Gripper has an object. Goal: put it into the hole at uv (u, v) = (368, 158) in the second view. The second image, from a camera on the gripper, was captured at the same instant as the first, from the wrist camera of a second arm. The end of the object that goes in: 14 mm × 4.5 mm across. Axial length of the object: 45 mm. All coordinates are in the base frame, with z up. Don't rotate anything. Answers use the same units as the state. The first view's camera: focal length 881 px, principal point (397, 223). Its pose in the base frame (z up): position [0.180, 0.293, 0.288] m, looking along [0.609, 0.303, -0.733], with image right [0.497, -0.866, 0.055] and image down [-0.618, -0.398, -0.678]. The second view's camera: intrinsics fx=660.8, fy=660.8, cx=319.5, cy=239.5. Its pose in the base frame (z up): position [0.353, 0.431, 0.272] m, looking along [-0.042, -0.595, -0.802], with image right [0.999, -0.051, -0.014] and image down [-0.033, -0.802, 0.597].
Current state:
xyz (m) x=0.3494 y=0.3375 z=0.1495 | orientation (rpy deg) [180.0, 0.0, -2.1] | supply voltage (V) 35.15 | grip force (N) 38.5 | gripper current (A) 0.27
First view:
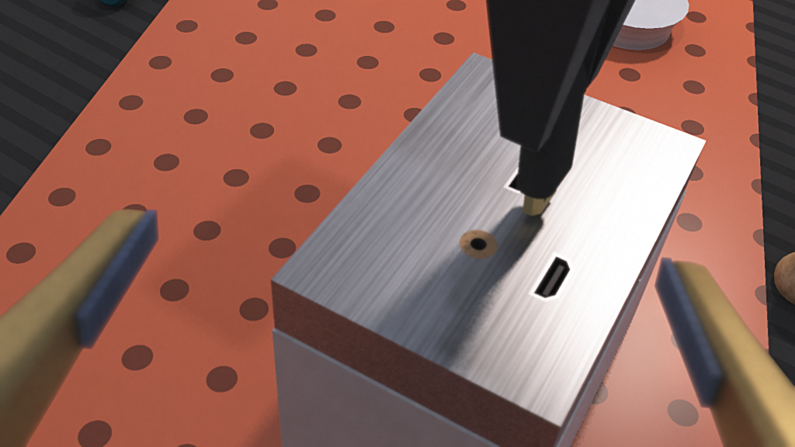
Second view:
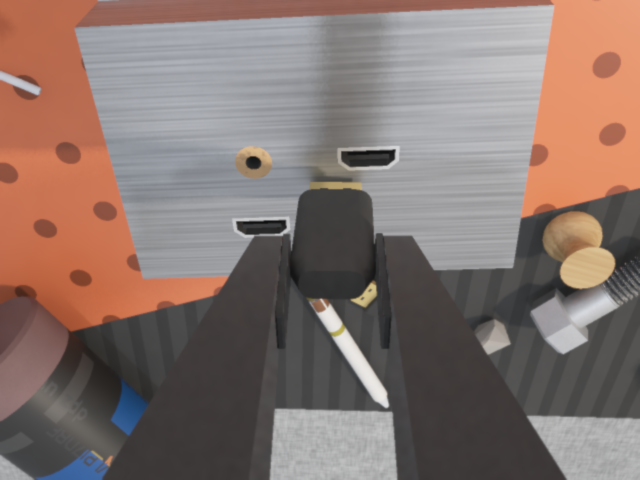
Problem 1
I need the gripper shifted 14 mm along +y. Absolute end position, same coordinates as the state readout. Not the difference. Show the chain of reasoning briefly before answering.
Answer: Now at x=0.3494 y=0.3375 z=0.1495
Move by x=0.0000 y=0.0140 z=0.0000
x: 0.3494 + 0.0000 = 0.3494
y: 0.3375 + 0.0140 = 0.3515
z: 0.1495 + 0.0000 = 0.1495
Final answer: x=0.3494 y=0.3515 z=0.1495
